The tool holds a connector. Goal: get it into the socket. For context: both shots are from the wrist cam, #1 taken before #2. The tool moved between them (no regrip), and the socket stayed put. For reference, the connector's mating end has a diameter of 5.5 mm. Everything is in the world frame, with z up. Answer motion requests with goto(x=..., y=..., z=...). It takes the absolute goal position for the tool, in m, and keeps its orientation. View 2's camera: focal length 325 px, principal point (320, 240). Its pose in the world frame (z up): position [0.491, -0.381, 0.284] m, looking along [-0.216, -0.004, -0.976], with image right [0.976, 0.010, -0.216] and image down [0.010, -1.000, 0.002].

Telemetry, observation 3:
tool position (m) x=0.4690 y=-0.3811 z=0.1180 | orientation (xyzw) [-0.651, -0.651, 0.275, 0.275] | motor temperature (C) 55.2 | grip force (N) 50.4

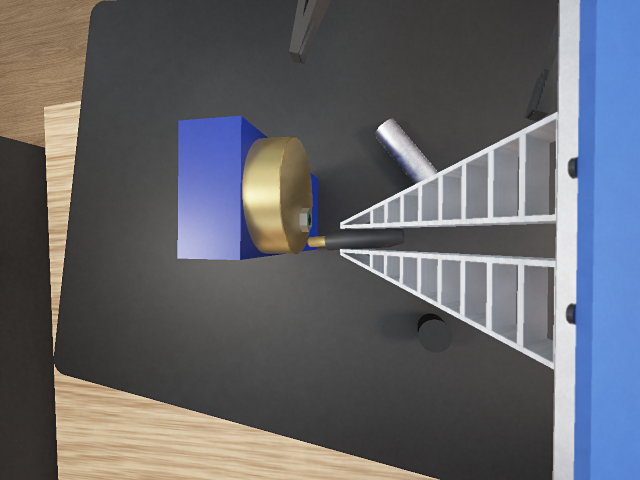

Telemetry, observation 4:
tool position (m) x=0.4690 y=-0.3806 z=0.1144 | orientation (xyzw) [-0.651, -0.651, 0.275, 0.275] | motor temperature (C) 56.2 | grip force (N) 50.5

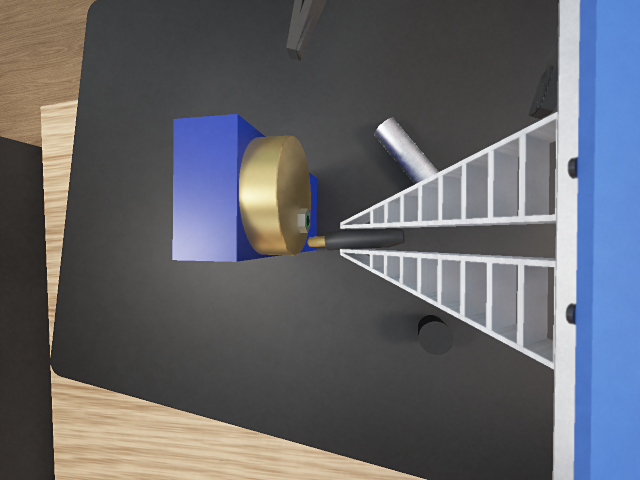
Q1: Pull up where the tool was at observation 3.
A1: x=0.4690 y=-0.3811 z=0.1180
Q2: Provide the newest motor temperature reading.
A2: 56.2 C
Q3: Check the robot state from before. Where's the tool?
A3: x=0.4690 y=-0.3806 z=0.1144
